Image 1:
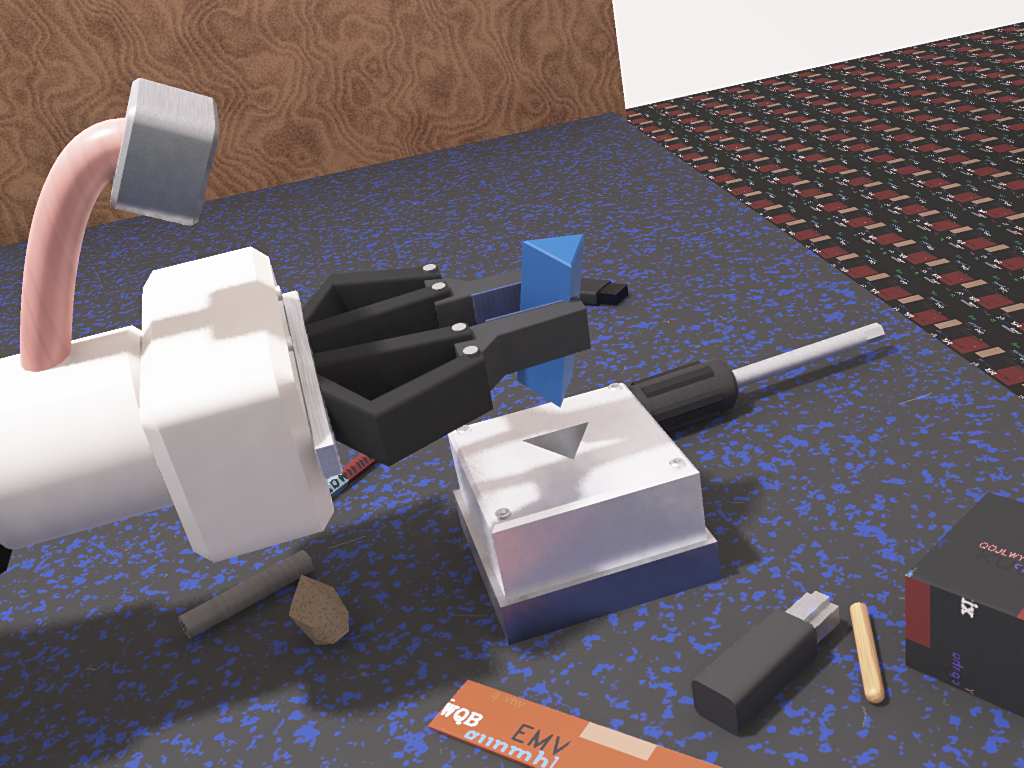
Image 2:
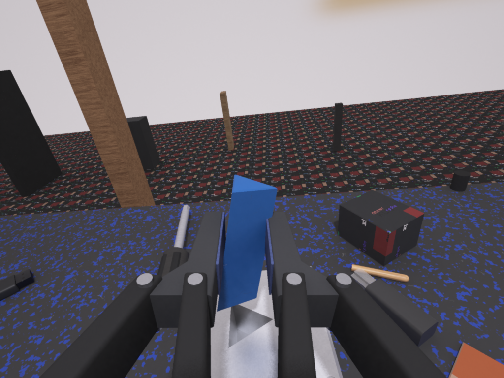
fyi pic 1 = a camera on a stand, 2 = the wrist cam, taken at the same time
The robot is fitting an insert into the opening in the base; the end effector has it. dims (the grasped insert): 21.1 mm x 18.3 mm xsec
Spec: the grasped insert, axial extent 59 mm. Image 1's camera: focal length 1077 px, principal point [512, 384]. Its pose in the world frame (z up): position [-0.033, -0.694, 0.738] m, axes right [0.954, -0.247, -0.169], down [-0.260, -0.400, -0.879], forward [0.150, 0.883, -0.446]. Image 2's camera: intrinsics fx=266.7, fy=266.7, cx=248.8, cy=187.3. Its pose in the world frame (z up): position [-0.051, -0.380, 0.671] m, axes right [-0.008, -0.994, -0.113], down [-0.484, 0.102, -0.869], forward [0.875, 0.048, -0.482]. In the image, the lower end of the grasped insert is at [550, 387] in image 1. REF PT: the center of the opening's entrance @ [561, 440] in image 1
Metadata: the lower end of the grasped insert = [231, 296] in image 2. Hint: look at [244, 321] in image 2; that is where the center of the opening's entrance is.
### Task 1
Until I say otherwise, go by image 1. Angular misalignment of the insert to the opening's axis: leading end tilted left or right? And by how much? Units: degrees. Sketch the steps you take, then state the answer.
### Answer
Leading end at [550, 387]
50 mm back along its center line: [558, 268]
If it were straight, that would be at [527, 256]
The difference has a component of 28.2 px right
At about 3.03 px/mm, that's 28.2 / 3.03 = 9.3 mm
Its rear end leans asin(9.3 / 50) = 11° that way, so its leading end points left
So: left, 11°
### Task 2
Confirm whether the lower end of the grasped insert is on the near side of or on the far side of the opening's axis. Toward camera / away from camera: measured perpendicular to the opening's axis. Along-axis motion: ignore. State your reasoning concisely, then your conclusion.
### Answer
Image 1: leading end at [550, 387], opening at [561, 440]
Image 2: leading end at [231, 296], opening at [244, 321]
Let g be the gap along the axis, d the offset away from image 1's camera, and s the offset to the right in image 1
s ≈ -0.7 mm
In image 1 it looks 19.0 mm out along the axis: 0.87 g + 0.5 d = 19.0
In image 2 it looks -3.8 mm across the axis (right is positive): -0.92 d + 0.38 s = -3.8
Solving: g = 19.6 mm, d = 3.8 mm
So: far side
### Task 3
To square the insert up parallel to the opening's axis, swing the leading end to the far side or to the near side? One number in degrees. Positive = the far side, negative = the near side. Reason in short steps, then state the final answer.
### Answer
If it were straight, the insert would be seen about 63° from end-on
It's seen about 51° from end-on
Its rear end leans 63 - 51 = 12° to the near side, so its leading end points to the far side
So: -12
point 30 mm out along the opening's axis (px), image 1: [548, 366]
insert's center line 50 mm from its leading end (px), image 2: [245, 202]
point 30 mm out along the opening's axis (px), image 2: [236, 281]
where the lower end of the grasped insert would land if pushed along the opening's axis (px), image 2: [236, 322]
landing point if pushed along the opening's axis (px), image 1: [558, 435]
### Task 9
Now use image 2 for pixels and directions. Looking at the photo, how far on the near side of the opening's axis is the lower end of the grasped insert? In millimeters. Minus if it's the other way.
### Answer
-0.8
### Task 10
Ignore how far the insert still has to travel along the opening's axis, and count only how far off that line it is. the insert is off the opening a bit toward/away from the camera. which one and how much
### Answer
away, 0.8 mm
